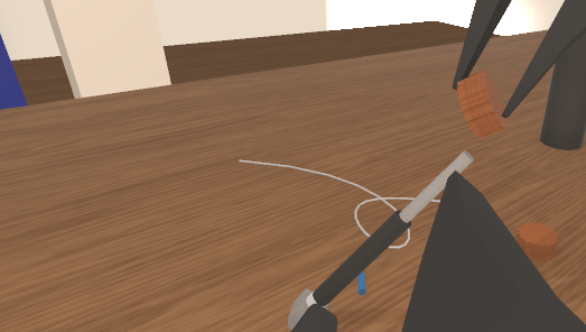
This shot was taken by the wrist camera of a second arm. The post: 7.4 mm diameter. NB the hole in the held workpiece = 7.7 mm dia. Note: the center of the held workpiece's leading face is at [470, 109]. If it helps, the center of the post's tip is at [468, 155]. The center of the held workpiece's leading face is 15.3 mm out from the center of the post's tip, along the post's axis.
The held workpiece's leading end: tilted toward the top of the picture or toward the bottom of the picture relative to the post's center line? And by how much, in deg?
Up, 23°

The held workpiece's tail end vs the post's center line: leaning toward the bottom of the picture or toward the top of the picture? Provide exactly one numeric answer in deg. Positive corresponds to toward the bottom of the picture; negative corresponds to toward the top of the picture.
23

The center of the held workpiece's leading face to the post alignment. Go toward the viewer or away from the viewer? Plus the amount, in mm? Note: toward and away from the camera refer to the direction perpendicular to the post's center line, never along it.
Can't tell exactly from this view: somewhere between 22 mm toward and 11 mm toward. I'd look again from closer, or from another side.
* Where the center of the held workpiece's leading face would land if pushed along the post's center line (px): [451, 128]
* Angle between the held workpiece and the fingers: 40°
